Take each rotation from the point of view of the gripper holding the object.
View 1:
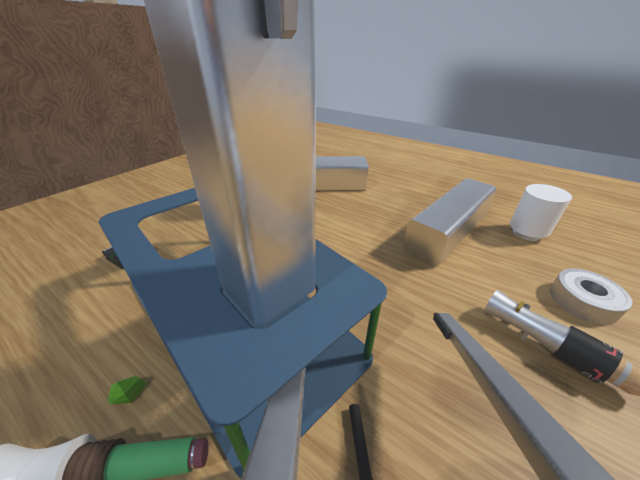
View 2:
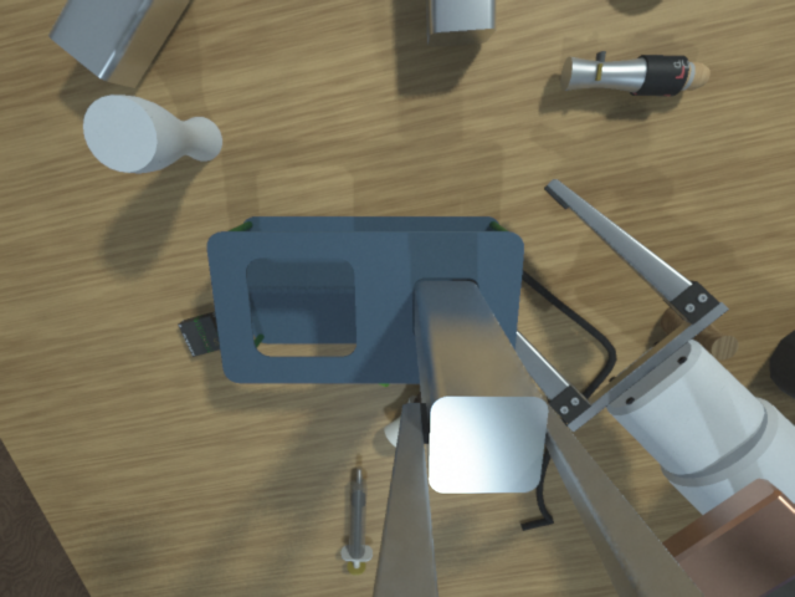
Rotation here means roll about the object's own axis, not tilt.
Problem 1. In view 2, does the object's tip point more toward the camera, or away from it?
away

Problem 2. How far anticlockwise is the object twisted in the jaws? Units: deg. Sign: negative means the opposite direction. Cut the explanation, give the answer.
0
